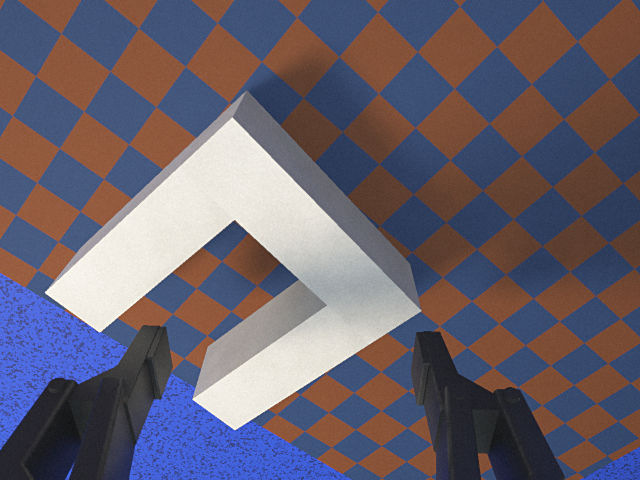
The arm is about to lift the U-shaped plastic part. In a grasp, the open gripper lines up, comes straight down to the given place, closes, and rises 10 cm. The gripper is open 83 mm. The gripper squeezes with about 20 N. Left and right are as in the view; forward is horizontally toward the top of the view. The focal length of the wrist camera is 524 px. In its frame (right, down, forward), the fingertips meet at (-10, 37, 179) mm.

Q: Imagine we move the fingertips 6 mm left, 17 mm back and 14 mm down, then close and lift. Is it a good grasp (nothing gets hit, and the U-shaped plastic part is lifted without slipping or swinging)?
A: Yes

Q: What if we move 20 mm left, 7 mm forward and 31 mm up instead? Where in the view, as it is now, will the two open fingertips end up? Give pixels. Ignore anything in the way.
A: (68, 400) and (360, 406)
